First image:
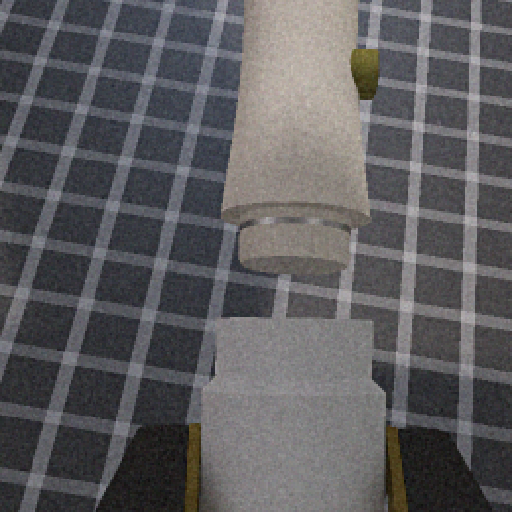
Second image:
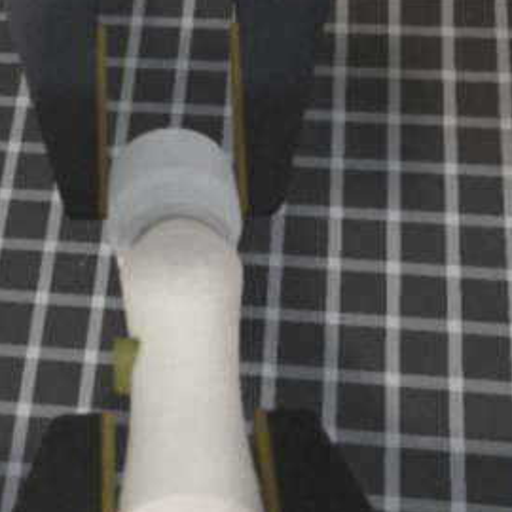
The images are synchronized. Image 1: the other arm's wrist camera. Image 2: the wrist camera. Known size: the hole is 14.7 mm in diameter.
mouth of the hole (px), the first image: (294,319)
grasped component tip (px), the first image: (293,265)
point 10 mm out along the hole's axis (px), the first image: (295,235)
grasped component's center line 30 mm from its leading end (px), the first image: (301,23)
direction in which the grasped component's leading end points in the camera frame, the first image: [-0.04, 0.97, -0.24]
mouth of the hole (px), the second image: (176,254)
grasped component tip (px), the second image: (180,251)
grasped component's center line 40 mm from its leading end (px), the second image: (188,462)
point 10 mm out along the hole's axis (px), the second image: (179,291)
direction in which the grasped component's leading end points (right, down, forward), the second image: [0.01, -0.57, 0.82]
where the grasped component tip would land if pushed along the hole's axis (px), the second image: (178,230)
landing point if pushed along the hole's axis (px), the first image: (293,318)

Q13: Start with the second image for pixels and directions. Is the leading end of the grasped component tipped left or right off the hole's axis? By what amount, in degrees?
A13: right, 2°

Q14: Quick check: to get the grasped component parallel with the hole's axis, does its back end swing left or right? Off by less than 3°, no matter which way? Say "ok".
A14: ok

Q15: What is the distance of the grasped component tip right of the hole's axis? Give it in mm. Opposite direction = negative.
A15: +0.6

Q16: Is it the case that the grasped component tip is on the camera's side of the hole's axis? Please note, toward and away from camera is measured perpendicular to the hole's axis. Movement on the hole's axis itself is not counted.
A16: yes

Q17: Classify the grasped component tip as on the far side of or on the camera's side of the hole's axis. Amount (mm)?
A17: camera's side, 4.4 mm

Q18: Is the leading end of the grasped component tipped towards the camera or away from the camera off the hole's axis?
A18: towards

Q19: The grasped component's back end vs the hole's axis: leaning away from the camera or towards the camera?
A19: away

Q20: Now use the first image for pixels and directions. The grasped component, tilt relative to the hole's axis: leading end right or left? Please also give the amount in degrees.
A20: left, 1°
